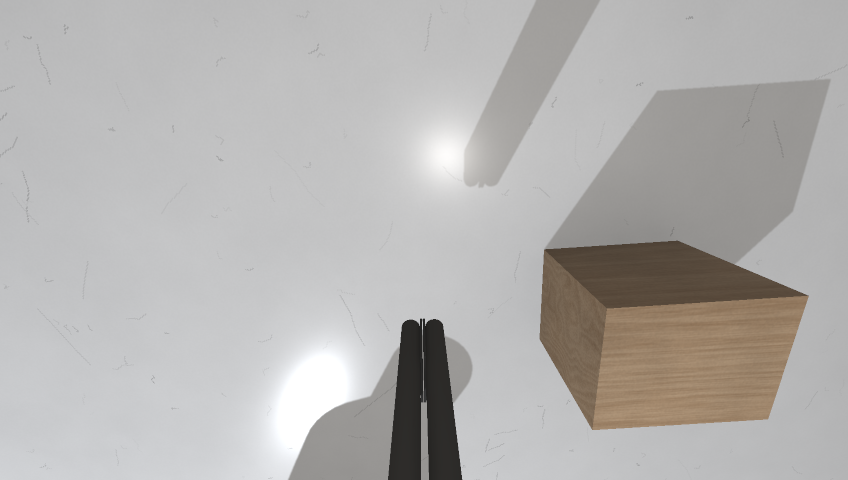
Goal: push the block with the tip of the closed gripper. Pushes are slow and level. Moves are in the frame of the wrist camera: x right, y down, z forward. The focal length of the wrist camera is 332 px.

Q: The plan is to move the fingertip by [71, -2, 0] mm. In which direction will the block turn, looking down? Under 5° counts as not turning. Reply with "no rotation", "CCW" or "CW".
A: CW
